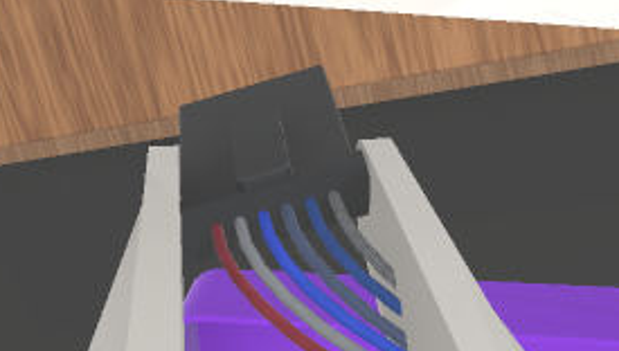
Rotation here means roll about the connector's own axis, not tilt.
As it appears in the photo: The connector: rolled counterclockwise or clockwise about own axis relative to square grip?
counterclockwise
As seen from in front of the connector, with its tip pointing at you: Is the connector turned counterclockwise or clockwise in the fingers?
clockwise
